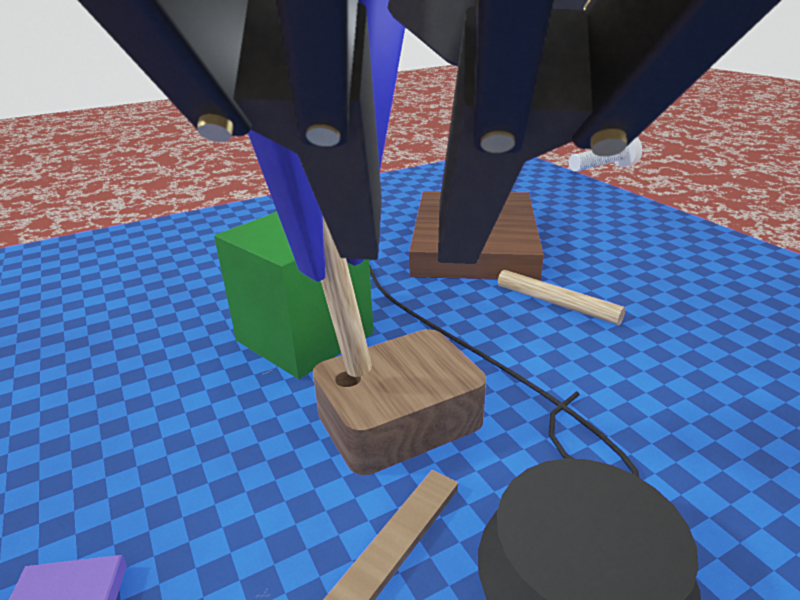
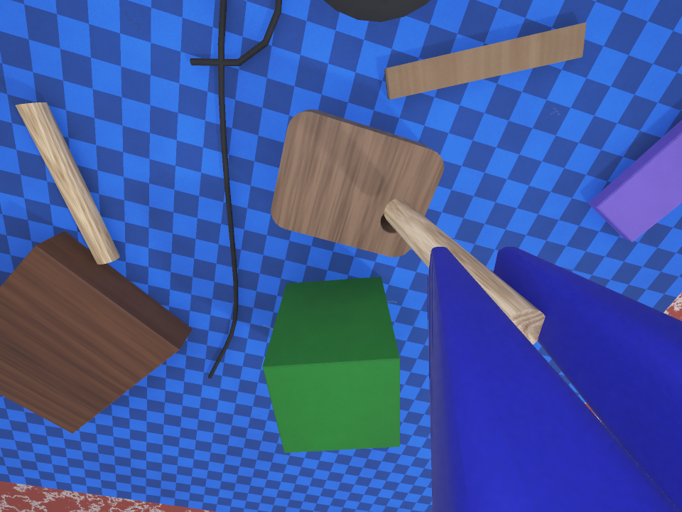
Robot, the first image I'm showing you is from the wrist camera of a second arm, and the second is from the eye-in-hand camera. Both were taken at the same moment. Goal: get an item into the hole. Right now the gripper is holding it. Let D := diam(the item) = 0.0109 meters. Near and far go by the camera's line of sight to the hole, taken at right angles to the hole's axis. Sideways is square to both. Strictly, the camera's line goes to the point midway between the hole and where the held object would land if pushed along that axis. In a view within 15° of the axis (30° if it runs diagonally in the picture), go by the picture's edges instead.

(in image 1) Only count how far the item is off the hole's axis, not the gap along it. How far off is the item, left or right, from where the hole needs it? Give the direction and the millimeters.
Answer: 5 mm right
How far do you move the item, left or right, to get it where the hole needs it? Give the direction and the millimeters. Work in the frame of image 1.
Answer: 5 mm left
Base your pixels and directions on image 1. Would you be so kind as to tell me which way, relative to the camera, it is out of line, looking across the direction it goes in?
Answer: Toward the camera
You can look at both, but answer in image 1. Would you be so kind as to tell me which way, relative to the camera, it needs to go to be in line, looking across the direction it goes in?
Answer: Away from the camera
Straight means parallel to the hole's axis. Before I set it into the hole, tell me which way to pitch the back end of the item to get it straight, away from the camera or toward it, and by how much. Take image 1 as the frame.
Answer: Away from the camera by 6°
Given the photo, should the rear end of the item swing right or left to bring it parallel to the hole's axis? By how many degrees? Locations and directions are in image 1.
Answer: right, 8°
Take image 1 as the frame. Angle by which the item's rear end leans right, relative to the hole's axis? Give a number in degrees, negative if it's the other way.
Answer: -8
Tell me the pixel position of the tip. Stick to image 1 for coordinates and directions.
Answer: [359, 367]
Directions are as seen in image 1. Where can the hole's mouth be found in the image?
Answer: [347, 378]
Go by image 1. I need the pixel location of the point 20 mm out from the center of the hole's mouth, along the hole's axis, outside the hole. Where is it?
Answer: [344, 340]
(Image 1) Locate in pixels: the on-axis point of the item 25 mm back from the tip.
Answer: [347, 322]
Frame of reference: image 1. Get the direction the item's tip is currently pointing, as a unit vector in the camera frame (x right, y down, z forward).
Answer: [0.15, 0.79, 0.60]
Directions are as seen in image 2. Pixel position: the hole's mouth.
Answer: [393, 221]
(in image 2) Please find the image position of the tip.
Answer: [397, 211]
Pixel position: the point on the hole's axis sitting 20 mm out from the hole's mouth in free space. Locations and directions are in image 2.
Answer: [400, 239]
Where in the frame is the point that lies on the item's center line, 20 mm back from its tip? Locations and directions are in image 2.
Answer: [415, 229]
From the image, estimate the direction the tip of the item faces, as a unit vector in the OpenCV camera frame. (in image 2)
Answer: [-0.17, -0.43, 0.88]
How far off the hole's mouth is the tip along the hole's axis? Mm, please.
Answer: 10 mm
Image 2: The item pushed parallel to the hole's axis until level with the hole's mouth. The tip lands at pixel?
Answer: [393, 204]
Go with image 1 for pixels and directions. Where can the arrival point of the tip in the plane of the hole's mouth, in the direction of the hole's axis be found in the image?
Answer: [360, 385]
